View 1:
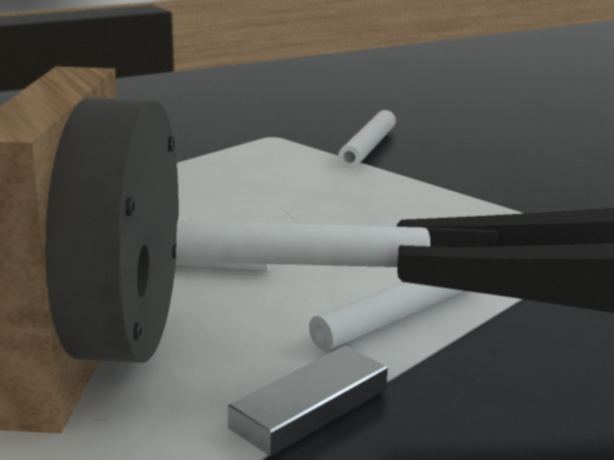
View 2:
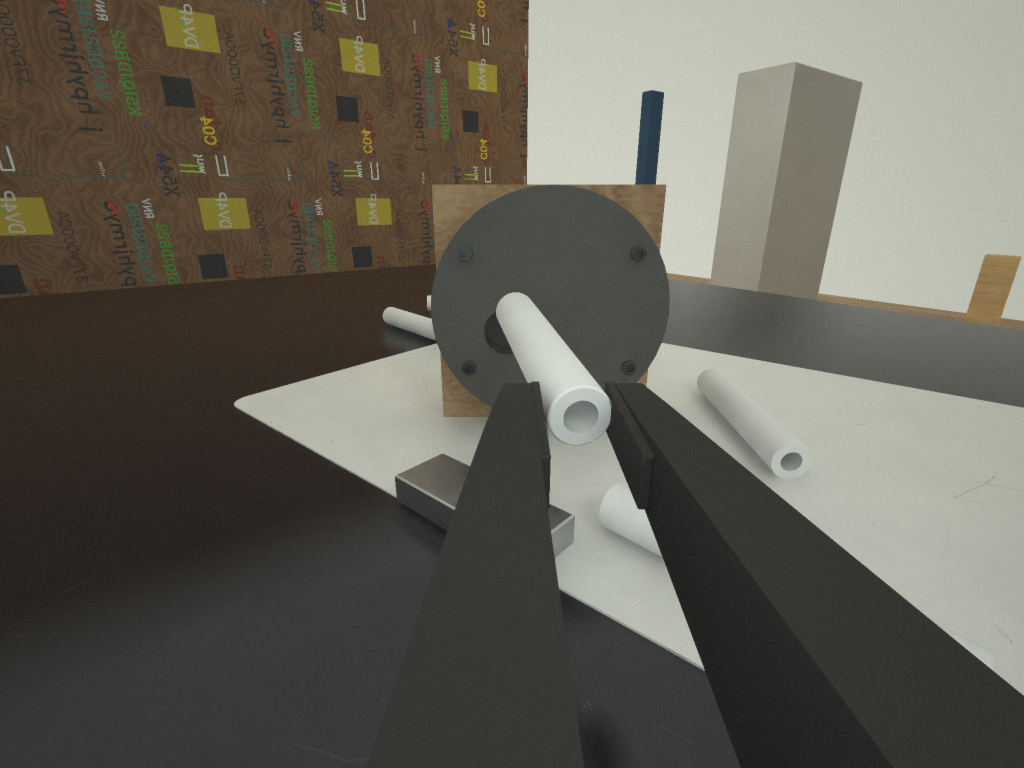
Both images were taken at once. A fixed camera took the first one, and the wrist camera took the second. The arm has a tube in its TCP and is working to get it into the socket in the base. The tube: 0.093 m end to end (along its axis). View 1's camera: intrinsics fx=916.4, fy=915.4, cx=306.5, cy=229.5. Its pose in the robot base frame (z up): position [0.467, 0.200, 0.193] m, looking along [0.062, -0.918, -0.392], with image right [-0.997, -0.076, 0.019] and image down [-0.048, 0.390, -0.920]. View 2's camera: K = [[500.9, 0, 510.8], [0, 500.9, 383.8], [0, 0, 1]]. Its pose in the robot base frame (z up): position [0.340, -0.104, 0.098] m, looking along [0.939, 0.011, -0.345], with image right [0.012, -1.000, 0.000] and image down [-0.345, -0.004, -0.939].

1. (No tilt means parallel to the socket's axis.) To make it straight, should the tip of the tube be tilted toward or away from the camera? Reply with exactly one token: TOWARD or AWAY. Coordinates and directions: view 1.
AWAY
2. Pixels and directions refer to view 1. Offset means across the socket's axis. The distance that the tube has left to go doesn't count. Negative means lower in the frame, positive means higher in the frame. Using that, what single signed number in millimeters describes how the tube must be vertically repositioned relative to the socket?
-11.9 mm
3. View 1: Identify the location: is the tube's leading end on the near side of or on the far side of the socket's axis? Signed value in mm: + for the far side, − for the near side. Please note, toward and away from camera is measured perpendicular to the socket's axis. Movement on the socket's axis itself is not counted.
-1.9
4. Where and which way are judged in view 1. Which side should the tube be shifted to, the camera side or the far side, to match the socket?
The far side, 1.9 mm.
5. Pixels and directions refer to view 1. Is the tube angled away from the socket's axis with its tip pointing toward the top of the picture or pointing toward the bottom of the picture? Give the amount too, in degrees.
1° down
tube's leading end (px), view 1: (177, 240)
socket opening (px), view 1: (143, 271)
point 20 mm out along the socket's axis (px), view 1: (197, 274)
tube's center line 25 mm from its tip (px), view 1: (245, 242)
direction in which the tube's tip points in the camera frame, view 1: [-0.99, -0.03, -0.11]
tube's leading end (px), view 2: (515, 311)
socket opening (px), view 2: (507, 332)
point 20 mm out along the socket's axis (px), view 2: (506, 345)
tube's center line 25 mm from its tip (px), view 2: (526, 329)
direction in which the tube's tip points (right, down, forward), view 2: [-0.15, -0.39, 0.91]
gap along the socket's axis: 12.2 mm
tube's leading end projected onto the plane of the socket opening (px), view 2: (515, 305)
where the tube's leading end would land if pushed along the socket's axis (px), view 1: (144, 239)
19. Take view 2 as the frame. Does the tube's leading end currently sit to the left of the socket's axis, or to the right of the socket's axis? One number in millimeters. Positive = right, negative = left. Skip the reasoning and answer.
+3.3
